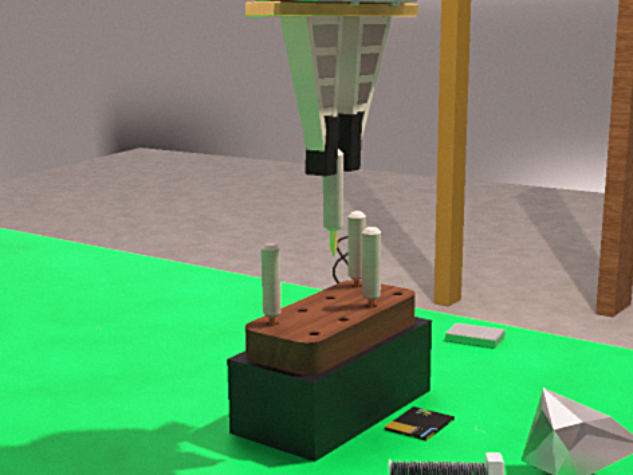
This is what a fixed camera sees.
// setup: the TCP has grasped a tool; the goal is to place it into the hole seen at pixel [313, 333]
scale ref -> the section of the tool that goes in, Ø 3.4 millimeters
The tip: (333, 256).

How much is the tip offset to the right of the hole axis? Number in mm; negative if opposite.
9.9
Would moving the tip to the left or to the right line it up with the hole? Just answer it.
Left
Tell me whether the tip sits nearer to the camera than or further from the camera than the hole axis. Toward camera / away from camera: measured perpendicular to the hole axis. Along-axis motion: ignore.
Nearer
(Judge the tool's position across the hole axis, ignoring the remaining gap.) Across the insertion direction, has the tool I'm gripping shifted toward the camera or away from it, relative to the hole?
It has shifted toward the camera.
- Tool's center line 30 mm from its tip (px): (333, 196)
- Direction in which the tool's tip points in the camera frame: [0.06, 0.95, 0.30]
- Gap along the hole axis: 41.3 mm
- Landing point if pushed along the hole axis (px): (334, 337)
